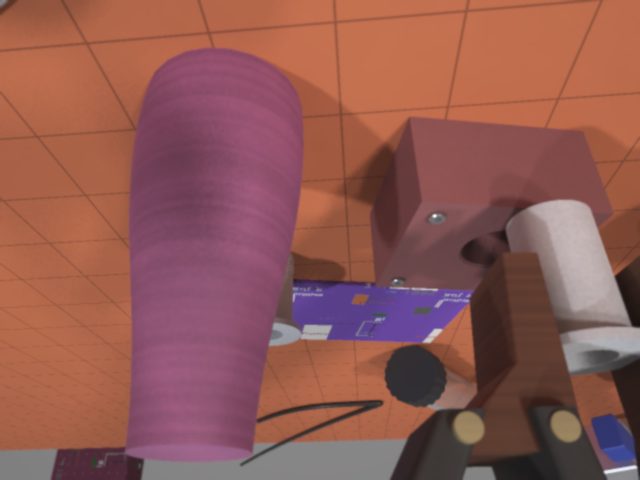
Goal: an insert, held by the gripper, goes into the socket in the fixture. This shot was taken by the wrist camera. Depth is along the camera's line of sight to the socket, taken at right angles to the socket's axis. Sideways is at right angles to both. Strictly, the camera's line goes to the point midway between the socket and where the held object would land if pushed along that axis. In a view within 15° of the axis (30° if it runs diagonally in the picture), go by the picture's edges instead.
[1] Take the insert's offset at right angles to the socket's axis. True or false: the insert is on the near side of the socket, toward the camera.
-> True
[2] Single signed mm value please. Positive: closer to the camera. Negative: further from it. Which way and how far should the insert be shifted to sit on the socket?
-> -21
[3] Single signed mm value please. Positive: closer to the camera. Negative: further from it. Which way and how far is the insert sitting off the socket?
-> 21
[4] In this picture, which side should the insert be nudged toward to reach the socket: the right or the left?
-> It should be nudged toward the left.
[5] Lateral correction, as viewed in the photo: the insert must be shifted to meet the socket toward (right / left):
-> Left
